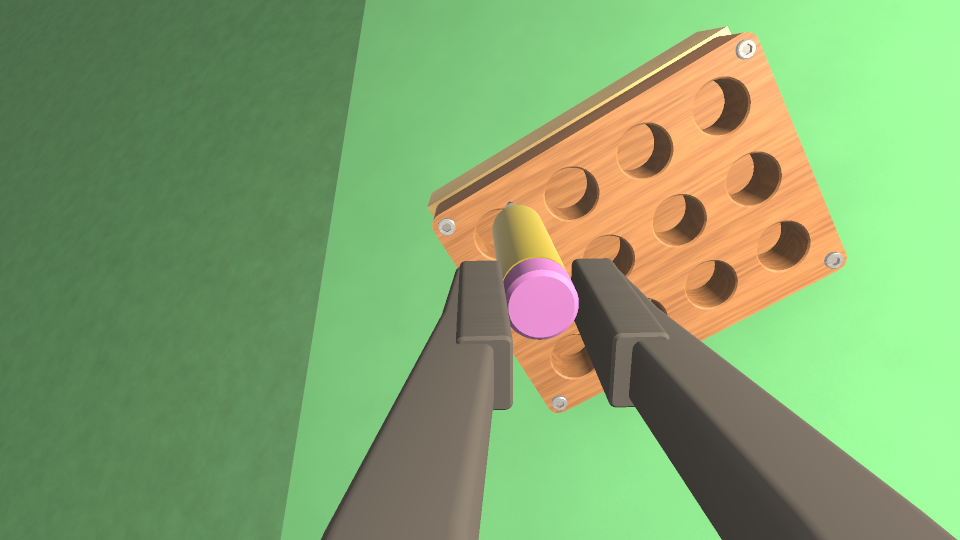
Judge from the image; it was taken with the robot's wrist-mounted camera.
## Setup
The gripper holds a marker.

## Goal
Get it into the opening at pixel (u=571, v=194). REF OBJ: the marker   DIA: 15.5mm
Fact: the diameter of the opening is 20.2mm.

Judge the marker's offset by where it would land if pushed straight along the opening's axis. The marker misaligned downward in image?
Yes
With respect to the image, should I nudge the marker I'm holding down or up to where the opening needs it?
up
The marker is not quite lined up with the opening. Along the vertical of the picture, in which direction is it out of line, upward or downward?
Downward
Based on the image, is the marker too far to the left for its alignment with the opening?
Yes
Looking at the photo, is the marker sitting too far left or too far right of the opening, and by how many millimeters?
Too far left, 24.1 mm
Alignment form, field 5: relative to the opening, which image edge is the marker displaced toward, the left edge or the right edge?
Left edge
